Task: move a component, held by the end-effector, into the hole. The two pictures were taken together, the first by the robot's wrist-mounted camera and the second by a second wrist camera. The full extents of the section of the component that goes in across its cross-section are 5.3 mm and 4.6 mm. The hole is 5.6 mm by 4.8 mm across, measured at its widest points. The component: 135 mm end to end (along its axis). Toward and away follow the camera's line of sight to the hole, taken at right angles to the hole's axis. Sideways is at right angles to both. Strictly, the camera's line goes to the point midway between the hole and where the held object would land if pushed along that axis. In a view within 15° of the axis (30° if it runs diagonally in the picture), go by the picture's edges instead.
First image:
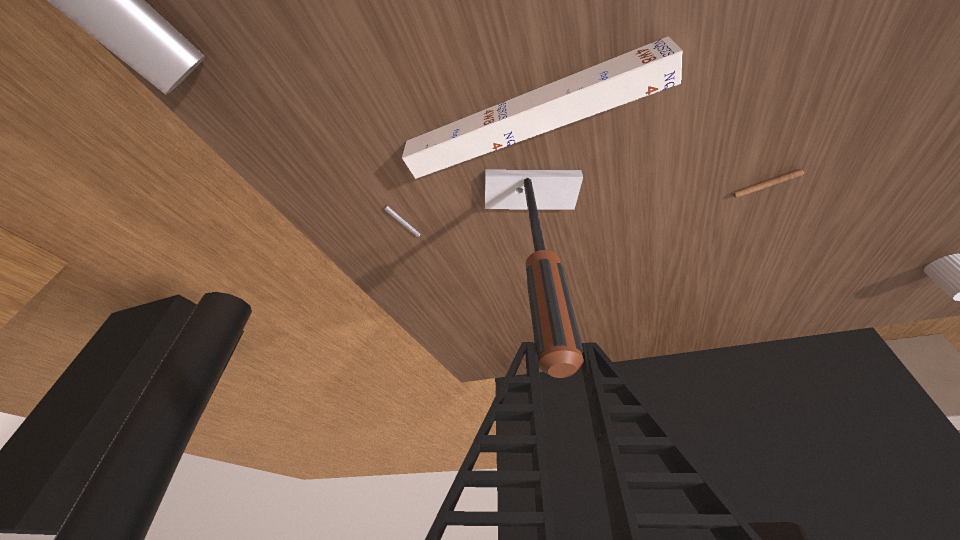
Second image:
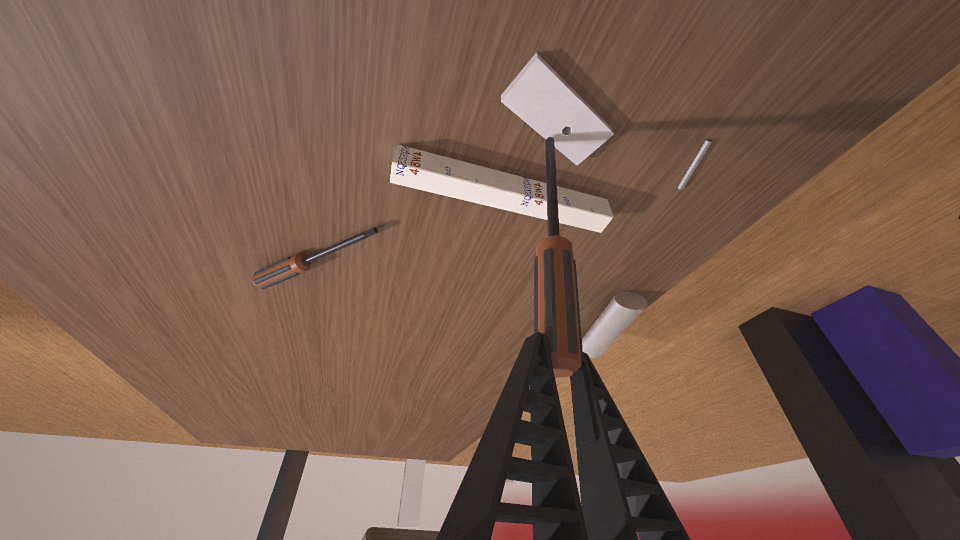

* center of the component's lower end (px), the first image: (527,181)
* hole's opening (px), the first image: (519,190)
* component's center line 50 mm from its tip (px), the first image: (535,227)
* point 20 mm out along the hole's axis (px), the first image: (521,210)
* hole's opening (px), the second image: (566,131)
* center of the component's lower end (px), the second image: (550,140)
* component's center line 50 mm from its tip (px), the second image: (552,202)
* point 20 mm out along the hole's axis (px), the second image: (572,150)
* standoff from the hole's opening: 2.1 mm
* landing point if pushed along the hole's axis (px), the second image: (549,138)
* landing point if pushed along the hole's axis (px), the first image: (527,179)
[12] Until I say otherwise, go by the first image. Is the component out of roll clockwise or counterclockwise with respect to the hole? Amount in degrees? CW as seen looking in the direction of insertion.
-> Can't tell exactly from this view: somewhere between 20° clockwise and 8° counterclockwise. I'd look again from closer, or from another side.
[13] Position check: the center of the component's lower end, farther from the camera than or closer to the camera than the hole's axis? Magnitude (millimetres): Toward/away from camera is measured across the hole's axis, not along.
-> closer, 8.2 mm
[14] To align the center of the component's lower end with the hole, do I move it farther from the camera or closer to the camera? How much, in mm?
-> farther, 8.2 mm
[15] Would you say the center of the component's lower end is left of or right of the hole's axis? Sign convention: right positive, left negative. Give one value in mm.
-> 6.0
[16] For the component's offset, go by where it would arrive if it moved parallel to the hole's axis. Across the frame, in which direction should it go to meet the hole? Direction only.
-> left
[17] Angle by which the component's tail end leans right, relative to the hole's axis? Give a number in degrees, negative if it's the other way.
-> 1
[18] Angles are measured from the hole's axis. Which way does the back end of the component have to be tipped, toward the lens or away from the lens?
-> Away from the lens
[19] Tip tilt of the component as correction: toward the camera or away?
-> As correction, the tip should be tilted 7° toward the camera.
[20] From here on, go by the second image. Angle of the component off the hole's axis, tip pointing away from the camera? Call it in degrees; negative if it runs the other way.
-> -3
